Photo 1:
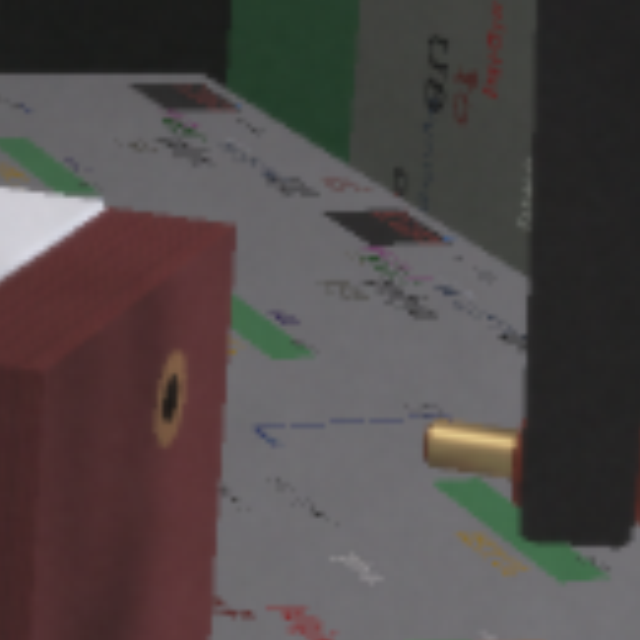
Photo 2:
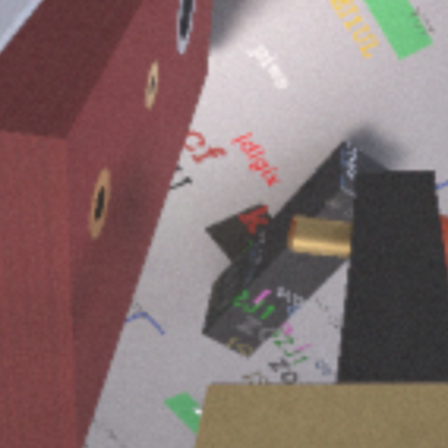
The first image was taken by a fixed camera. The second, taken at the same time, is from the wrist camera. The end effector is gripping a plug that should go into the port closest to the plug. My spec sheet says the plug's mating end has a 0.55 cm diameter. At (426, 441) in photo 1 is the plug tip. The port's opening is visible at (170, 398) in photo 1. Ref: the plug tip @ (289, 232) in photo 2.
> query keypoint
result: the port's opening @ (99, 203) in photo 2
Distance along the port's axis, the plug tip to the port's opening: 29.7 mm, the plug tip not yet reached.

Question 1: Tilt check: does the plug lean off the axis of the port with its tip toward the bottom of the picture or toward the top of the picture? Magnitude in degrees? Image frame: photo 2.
0 degrees
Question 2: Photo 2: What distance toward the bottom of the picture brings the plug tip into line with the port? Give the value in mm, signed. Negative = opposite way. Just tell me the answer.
-0.8
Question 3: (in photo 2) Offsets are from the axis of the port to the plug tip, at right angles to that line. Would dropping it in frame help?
No
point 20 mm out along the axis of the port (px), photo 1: (344, 423)
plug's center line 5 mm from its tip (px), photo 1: (471, 448)
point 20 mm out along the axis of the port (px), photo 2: (228, 219)
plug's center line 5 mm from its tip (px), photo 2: (320, 236)
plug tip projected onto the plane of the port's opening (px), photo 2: (100, 209)
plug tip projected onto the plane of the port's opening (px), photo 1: (166, 404)
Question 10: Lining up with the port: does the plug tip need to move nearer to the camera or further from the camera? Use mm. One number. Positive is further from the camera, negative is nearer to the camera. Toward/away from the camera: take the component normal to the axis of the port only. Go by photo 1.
+1.2
